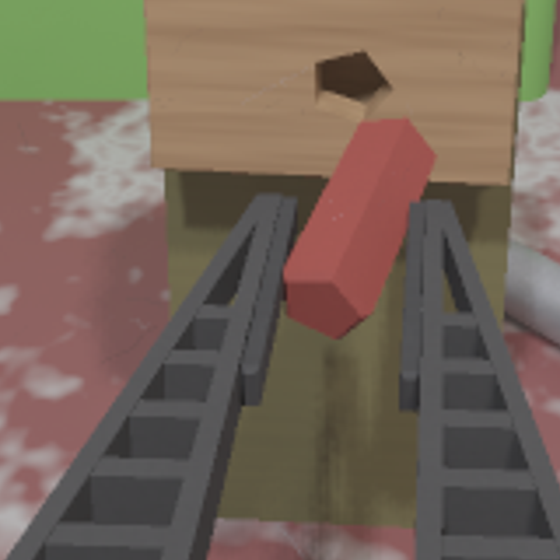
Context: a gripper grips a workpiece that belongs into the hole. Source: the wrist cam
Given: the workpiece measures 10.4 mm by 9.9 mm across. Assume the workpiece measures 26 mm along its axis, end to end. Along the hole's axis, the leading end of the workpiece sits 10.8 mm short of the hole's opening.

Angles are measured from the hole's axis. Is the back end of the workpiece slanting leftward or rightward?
It slants leftward.
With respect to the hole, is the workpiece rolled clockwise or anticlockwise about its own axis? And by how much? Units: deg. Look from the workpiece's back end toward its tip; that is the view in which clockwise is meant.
Anticlockwise, 1 degree
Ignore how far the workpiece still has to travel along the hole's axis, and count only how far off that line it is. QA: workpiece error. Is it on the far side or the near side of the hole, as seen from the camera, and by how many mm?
Far side, 1.0 mm
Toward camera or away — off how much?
1.0 mm away from the camera.
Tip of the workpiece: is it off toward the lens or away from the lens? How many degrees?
Toward the lens, 11°
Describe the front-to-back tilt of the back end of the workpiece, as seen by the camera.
Leaning away from the camera
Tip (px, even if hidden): [396, 144]
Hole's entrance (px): [350, 86]
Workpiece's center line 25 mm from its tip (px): [325, 297]
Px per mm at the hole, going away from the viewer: 6.7
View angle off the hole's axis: 29 degrees
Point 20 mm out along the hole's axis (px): [334, 171]
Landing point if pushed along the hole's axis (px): [400, 100]
